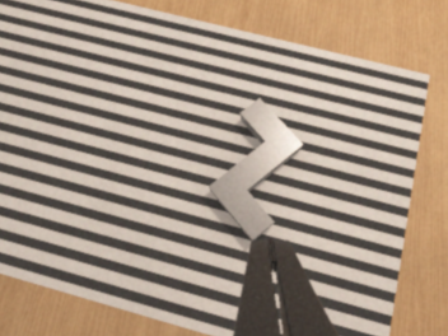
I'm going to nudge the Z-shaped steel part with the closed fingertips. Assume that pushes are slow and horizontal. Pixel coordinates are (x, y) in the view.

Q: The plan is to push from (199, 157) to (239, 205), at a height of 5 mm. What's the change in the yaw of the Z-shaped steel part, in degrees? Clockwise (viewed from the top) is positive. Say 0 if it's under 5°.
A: -35
